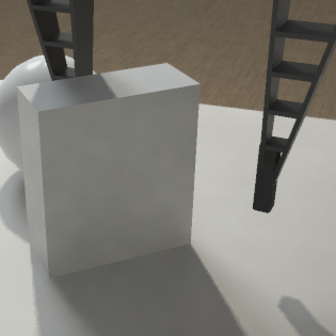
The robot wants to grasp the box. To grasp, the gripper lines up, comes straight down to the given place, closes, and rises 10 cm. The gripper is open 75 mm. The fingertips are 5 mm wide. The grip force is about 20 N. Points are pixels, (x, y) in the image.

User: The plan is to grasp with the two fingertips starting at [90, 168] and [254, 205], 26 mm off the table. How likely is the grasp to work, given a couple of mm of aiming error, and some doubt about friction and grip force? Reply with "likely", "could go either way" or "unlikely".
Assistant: could go either way
